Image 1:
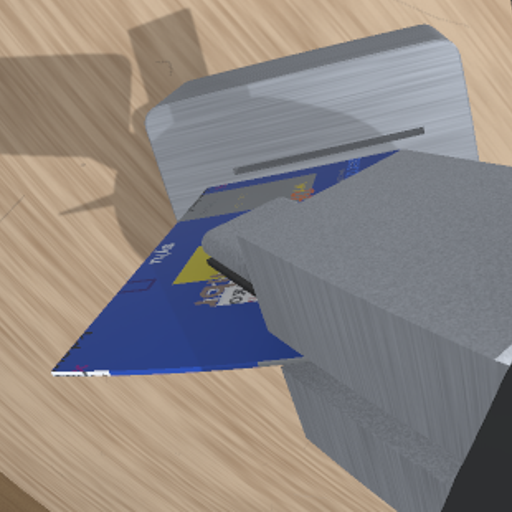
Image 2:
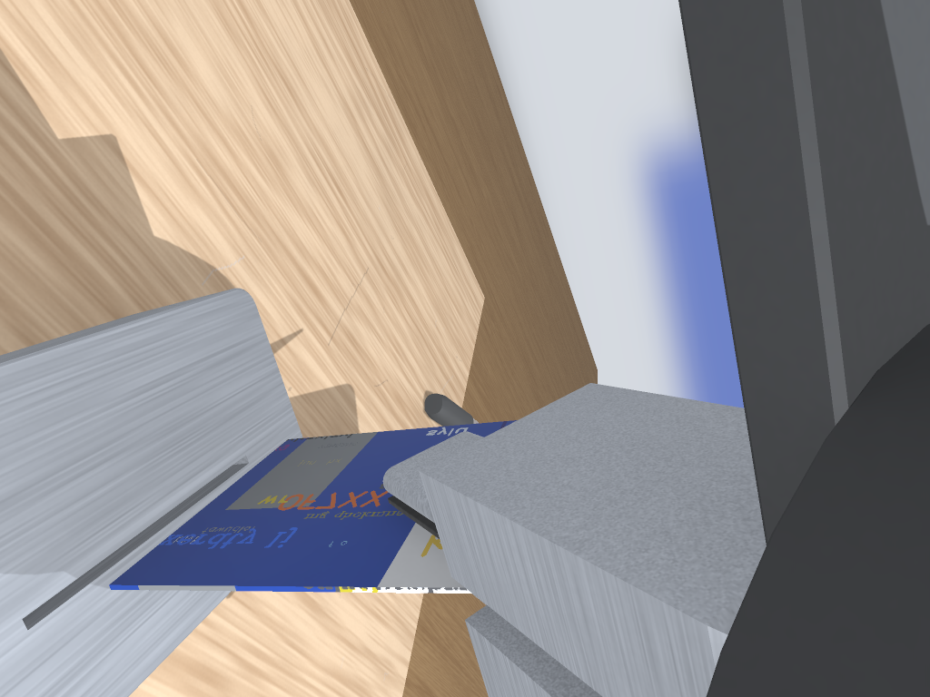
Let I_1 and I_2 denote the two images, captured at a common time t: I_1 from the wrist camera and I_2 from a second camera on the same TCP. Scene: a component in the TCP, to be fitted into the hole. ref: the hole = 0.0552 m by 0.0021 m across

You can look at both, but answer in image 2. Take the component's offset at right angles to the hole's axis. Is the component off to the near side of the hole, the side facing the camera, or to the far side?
far
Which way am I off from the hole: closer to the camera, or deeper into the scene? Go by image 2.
Deeper into the scene.
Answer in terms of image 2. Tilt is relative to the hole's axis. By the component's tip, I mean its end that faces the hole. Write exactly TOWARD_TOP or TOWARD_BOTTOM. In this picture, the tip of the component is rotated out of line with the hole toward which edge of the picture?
TOWARD_TOP
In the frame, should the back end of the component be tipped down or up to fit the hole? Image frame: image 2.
up
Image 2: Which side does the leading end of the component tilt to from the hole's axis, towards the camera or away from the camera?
Towards
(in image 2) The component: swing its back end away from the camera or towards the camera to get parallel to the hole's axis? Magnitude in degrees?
Towards, 4°
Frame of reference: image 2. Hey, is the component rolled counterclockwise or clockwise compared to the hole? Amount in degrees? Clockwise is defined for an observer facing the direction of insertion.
0°
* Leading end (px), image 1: (301, 170)
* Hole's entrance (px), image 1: (327, 151)
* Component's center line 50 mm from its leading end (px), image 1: (265, 253)
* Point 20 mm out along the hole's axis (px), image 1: (324, 178)
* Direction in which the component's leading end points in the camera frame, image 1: [0.17, -0.22, 0.96]
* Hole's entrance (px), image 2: (159, 524)
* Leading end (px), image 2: (216, 499)
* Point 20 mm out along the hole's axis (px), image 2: (237, 518)
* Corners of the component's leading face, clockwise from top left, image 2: (114, 579), (284, 441), (285, 445), (116, 584)
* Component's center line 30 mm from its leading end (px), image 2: (345, 492)
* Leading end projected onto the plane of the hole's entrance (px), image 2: (184, 502)
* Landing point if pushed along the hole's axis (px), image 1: (303, 159)
